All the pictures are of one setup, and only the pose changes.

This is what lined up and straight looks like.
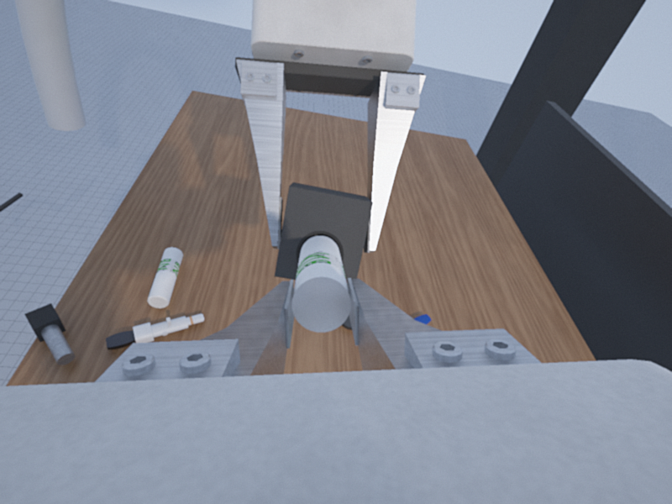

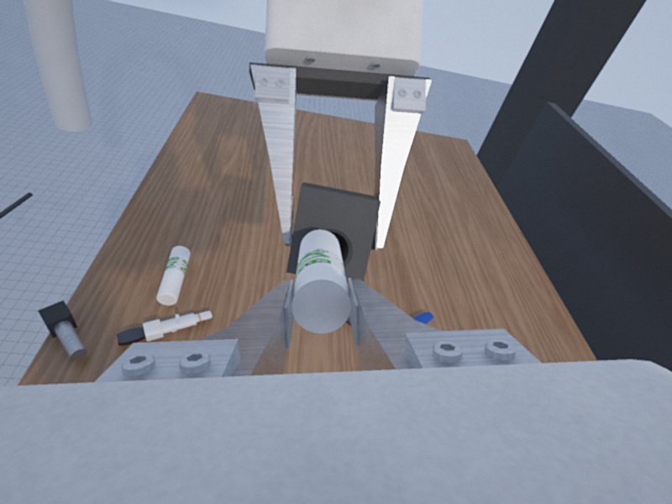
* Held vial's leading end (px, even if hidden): [319, 248]
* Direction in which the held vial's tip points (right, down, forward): [-0.05, -0.29, 0.96]

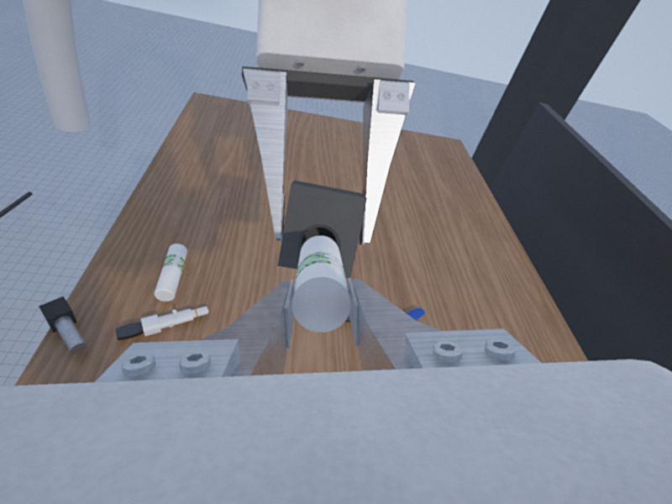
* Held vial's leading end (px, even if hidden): [320, 254]
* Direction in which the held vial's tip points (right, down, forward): [-0.05, -0.24, 0.97]

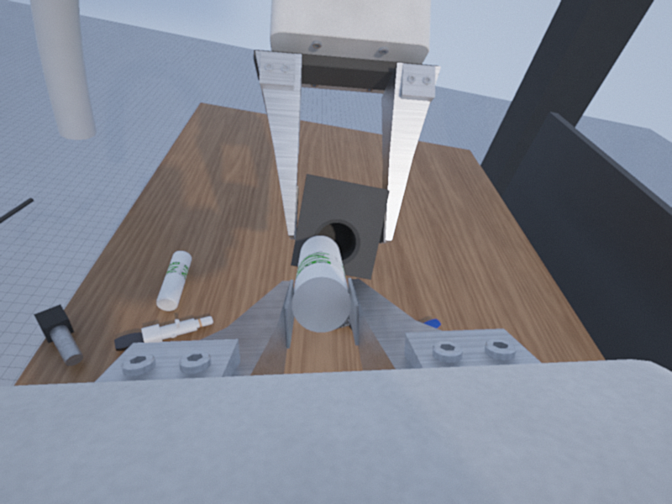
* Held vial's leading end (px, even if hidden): [320, 254]
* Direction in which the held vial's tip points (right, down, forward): [-0.05, -0.24, 0.97]

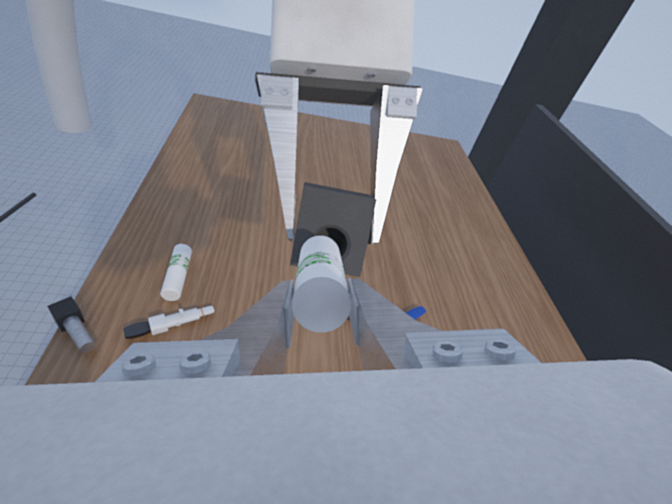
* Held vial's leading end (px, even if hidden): [320, 254]
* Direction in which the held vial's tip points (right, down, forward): [-0.05, -0.24, 0.97]

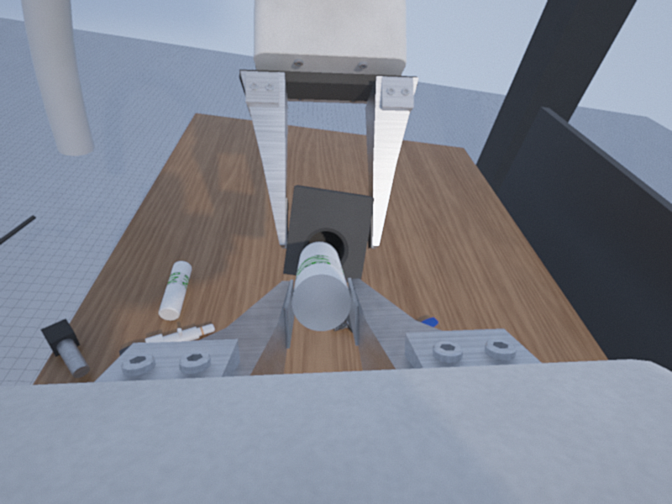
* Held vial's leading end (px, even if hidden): [319, 260]
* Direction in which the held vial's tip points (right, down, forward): [-0.06, -0.18, 0.98]

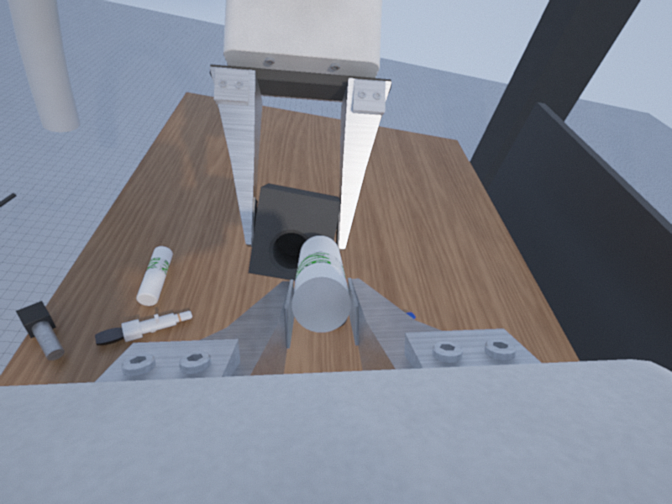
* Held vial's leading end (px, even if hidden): [320, 254]
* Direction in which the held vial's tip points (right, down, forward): [-0.05, -0.24, 0.97]

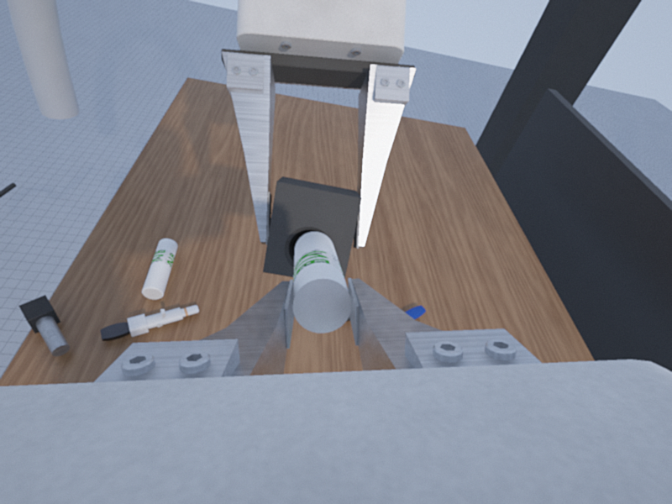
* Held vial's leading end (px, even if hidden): [314, 250]
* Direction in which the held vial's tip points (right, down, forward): [-0.09, -0.28, 0.96]
